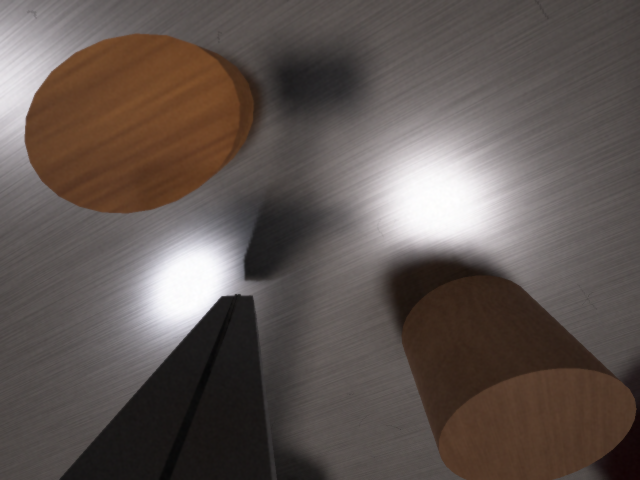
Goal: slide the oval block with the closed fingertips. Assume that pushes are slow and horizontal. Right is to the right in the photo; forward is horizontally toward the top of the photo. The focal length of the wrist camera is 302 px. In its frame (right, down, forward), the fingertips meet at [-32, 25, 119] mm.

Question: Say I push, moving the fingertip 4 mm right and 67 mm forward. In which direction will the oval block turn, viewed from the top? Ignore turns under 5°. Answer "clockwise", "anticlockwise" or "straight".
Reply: anticlockwise
